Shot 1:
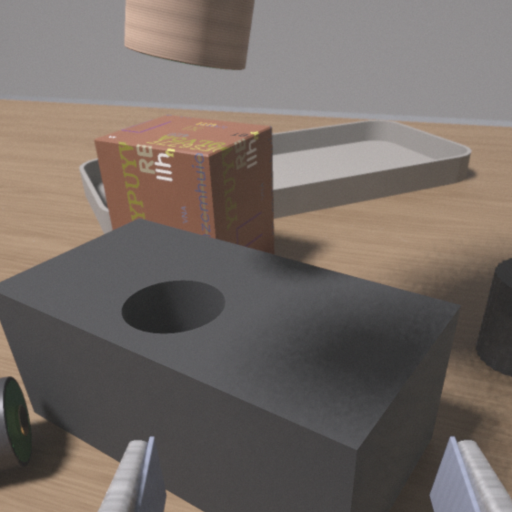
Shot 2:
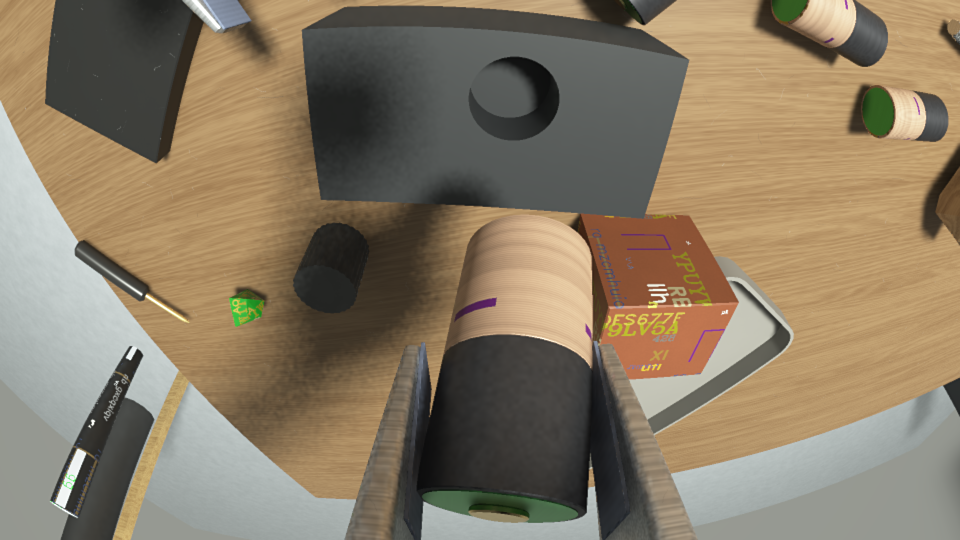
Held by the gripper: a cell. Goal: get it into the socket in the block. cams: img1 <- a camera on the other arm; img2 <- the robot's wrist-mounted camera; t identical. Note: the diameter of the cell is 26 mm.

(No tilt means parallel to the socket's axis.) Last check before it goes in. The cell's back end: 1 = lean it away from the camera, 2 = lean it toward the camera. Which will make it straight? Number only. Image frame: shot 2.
2

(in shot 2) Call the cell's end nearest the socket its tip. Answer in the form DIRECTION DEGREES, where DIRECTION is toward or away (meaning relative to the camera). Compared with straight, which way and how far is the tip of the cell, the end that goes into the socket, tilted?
toward 7.0

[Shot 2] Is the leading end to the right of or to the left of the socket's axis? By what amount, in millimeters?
left, 3 mm

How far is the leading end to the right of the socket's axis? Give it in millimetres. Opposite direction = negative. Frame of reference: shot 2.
-3

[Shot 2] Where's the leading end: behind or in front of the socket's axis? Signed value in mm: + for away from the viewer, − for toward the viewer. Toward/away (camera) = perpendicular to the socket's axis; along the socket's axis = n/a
15

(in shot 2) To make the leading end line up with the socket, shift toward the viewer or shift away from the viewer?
toward

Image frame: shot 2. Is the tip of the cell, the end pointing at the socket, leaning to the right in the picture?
Yes
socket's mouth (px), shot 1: (173, 304)
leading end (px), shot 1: (186, 58)
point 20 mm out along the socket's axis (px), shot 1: (163, 231)
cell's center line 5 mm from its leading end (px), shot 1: (188, 31)
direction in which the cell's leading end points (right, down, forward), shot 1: [-0.18, 0.83, 0.53]
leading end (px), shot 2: (528, 259)
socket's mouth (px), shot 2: (514, 99)
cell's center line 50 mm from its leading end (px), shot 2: (499, 509)
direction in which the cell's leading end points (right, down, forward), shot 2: [0.14, -0.76, 0.64]
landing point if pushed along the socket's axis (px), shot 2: (512, 147)
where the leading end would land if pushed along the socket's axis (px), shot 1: (208, 279)

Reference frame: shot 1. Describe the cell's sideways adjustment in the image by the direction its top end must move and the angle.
Left, 11.9°

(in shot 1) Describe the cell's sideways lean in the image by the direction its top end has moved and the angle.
Right, 11.9°
